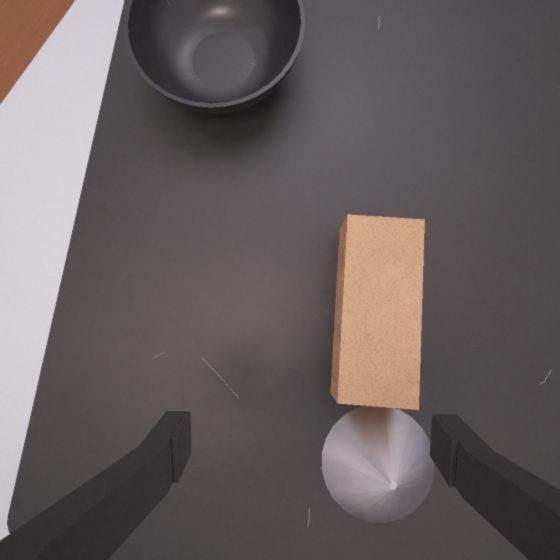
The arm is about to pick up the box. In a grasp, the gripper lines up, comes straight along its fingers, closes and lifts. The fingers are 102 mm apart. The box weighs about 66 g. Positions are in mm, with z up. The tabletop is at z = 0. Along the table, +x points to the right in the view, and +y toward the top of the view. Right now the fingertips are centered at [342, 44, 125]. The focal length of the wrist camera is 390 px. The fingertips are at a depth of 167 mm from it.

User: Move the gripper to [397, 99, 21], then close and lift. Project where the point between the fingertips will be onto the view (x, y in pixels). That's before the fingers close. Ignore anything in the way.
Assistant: [378, 312]

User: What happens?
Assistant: It's held firmly, and lifts cleanly.

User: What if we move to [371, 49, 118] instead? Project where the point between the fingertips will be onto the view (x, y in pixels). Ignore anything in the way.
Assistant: [375, 415]

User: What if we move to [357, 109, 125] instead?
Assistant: [342, 281]
